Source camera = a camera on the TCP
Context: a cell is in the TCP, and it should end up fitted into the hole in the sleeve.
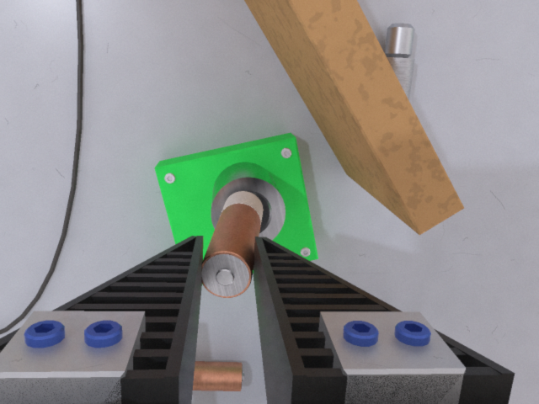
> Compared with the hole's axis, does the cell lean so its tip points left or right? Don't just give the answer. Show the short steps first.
Tip at (243, 209)
50 mm back along its center line: (225, 275)
If it were straight, that would be at (250, 260)
The difference has a component of 27.8 px left
At about 3.74 px/mm, that's 27.8 / 3.74 = 7.4 mm
Its back end leans asin(7.4 / 50) = 9° that way, so its tip points right
So: Right
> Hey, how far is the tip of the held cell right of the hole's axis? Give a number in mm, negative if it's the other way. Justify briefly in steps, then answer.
Tip at (243, 209), hole at (248, 213)
Gap along the axis ≈ 2.9 mm
Pushed straight in, it lands at (243, 207)
Its miss has a component of 3.9 px left
Scale that way ≈ 2.69 px/mm
Offset = 3.9 / 2.69 = 1.4 mm
So: -1.4
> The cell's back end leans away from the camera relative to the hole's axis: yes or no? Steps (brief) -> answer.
Tip at (243, 209)
50 mm back along its center line: (225, 275)
If it were straight, that would be at (250, 260)
The difference has a component of 12.2 px away from the camera
At about 3.46 px/mm, that's 12.2 / 3.46 = 3.5 mm
Its back end leans asin(3.5 / 50) = 4° that way, so its tip points toward the camera
So: Yes
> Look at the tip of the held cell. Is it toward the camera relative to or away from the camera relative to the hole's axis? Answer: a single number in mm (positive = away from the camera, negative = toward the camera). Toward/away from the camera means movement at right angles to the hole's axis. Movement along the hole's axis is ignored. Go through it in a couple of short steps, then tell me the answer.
Tip at (243, 209), hole at (248, 213)
Gap along the axis ≈ 2.9 mm
Pushed straight in, it lands at (243, 207)
Its miss has a component of 7.4 px toward the camera
Scale that way ≈ 2.58 px/mm
Offset = 7.4 / 2.58 = 2.9 mm
So: -2.9
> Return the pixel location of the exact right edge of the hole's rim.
(269, 210)
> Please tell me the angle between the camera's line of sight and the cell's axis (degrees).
22
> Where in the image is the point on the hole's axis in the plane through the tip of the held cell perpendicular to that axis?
(248, 216)
